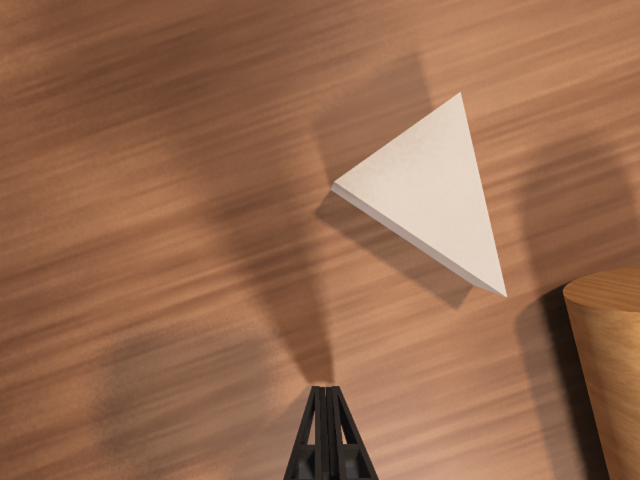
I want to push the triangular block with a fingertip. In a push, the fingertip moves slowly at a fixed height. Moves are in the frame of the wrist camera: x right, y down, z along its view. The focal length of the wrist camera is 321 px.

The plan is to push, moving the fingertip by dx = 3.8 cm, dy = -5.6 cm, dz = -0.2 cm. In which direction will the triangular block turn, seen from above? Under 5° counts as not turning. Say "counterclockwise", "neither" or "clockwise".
counterclockwise

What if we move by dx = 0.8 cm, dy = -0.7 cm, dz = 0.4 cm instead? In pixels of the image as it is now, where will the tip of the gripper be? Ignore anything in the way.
(348, 370)
